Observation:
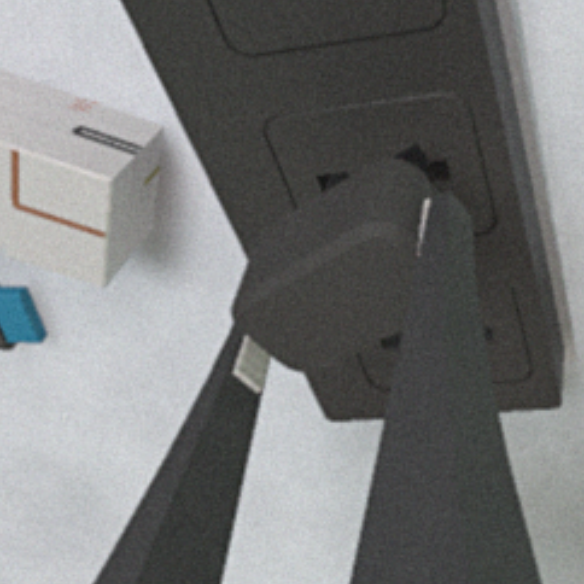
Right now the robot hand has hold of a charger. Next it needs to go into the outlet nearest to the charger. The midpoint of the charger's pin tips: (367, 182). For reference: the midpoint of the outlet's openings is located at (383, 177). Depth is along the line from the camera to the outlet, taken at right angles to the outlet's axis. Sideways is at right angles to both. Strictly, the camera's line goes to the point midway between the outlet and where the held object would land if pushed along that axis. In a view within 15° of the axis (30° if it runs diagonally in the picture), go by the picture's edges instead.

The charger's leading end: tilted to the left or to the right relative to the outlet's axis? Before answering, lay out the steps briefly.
Leading end at (367, 182)
30 mm back along its center line: (346, 277)
If it were straight, that would be at (333, 279)
The difference has a component of 11.0 px to the right
At about 5.75 px/mm, that's 11.0 / 5.75 = 1.9 mm
Its tail end leans asin(1.9 / 30) = 4° that way, so its leading end points to the left
Answer: left

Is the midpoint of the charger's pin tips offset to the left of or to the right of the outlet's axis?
left

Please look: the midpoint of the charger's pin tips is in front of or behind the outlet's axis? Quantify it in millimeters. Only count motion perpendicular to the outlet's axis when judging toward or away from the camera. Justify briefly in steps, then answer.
Leading end at (367, 182), outlet at (383, 177)
Gap along the axis ≈ 10.1 mm
Pushed straight in, it lands at (376, 155)
Its miss has a component of 18.4 px toward the viewer
Scale that way ≈ 3.84 px/mm
Offset = 18.4 / 3.84 = 4.8 mm
Answer: 4.8 mm in front

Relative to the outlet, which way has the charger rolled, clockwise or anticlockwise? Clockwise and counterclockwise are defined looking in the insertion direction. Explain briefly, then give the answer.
Across its leading end, its midline runs from (360, 175) to (373, 189)
Matched to the outlet, that would run from (364, 174) to (369, 190)
So it's rolled about 23° anticlockwise
Answer: anticlockwise
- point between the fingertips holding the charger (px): (350, 260)
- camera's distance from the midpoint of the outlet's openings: 19.0 cm
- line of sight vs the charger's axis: 35 degrees
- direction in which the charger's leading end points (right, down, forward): [0.02, -0.67, 0.75]
